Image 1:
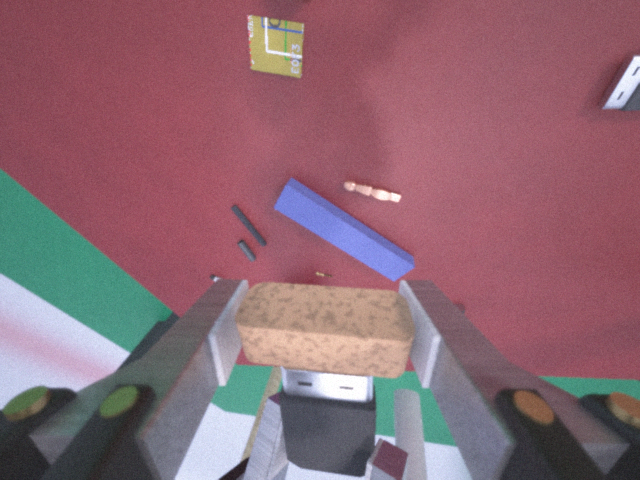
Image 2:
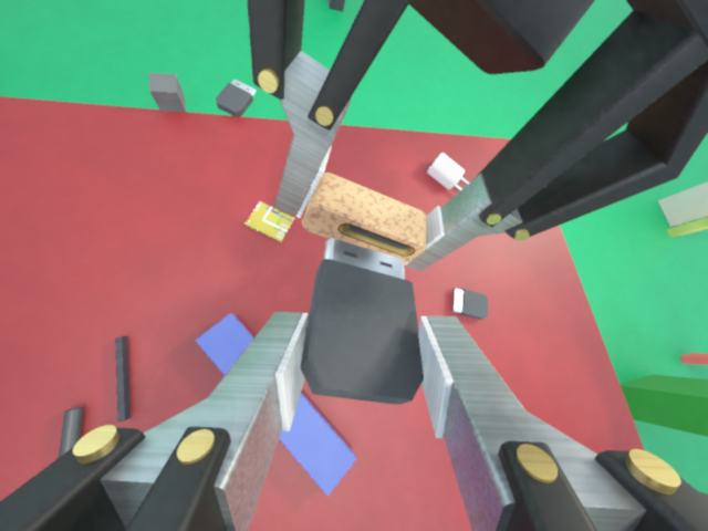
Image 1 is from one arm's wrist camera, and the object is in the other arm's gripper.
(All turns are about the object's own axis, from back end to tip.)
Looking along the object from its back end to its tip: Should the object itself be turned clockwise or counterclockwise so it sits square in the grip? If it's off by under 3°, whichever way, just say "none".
Counterclockwise
